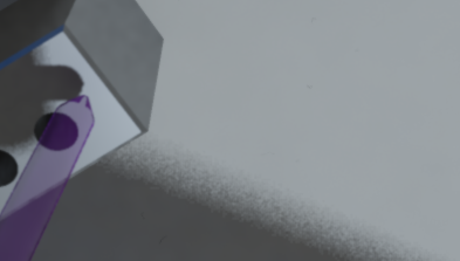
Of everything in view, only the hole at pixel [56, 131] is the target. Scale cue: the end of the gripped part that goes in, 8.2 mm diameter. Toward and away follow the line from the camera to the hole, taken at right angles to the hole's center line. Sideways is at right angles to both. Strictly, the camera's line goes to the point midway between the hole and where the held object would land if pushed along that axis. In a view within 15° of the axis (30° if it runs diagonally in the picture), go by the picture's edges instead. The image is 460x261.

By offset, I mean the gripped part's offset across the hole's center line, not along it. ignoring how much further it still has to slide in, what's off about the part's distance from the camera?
it's too close
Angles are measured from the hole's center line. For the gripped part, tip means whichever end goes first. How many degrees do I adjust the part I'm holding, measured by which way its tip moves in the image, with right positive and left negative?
-4°
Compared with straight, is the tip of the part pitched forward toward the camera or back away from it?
The tip is pitched forward toward the camera.
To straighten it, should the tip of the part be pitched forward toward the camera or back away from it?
The tip should be pitched back away from the camera.
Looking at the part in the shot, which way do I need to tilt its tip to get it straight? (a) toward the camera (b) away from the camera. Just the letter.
b
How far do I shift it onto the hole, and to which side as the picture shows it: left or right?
3 mm to the left
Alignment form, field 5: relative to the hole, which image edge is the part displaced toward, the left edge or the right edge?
Right edge
